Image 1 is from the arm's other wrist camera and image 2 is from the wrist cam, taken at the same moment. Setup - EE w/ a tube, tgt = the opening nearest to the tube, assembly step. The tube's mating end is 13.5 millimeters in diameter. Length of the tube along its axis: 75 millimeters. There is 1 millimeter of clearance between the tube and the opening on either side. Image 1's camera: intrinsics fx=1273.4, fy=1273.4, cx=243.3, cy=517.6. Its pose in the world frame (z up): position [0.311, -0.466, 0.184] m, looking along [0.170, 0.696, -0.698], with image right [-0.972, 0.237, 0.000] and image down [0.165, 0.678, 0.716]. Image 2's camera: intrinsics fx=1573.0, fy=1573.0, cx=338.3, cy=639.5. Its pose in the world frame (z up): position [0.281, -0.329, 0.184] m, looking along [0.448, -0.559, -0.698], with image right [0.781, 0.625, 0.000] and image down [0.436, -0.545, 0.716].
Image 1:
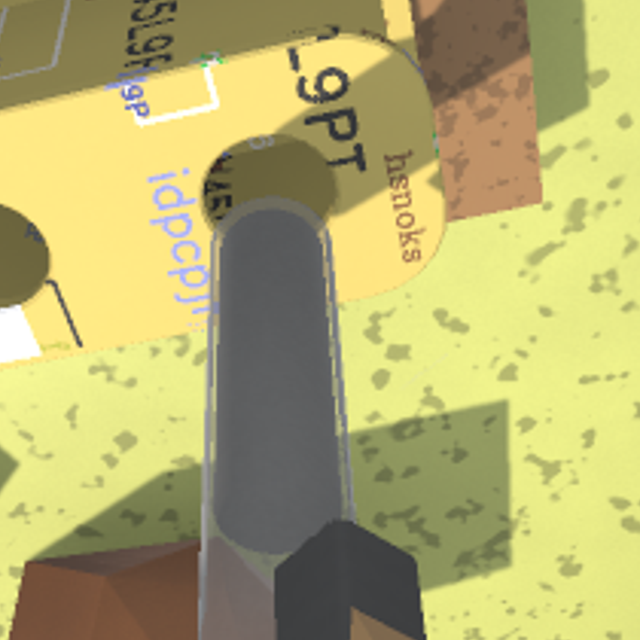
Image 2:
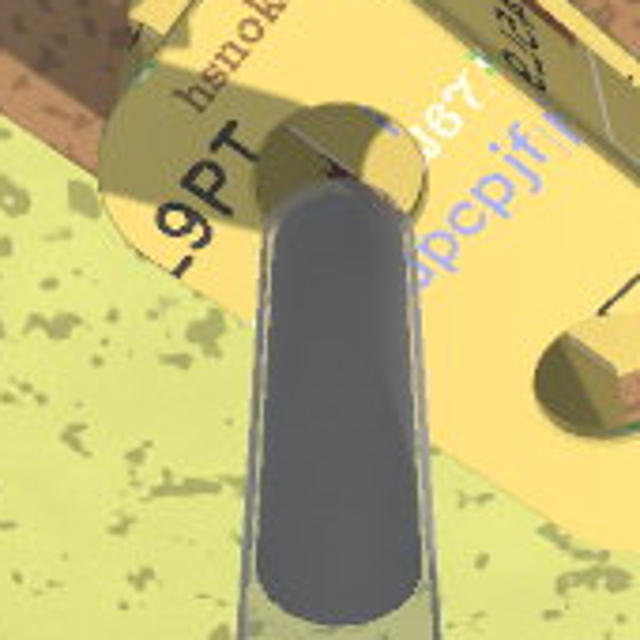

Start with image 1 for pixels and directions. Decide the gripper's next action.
It's lined up and straight, so push it straight in.
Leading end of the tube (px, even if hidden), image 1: (271, 245)
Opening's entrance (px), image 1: (269, 198)
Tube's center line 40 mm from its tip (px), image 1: (277, 499)
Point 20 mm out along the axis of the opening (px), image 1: (272, 300)
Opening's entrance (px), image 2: (338, 185)
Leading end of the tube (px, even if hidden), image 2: (338, 243)
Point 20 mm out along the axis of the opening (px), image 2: (338, 310)
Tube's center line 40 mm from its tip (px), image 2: (338, 554)
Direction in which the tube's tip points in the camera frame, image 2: [0.00, -0.72, 0.70]
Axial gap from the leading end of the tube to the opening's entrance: 9.7 mm
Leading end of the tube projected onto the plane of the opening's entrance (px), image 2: (338, 185)
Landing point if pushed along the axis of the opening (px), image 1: (269, 198)

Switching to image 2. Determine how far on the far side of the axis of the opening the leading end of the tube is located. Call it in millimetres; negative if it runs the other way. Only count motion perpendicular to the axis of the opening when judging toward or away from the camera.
0.0

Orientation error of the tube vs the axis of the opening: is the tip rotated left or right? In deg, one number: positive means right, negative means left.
0
